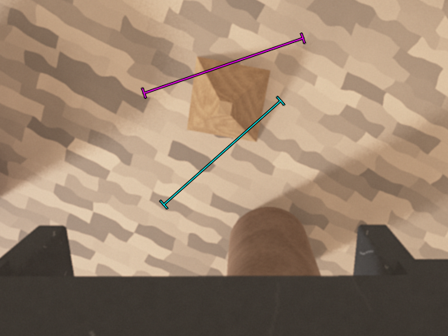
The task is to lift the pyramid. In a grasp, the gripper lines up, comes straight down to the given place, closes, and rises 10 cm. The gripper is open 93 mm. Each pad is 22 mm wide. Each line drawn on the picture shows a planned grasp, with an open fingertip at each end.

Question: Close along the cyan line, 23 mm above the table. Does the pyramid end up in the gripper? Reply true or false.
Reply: false
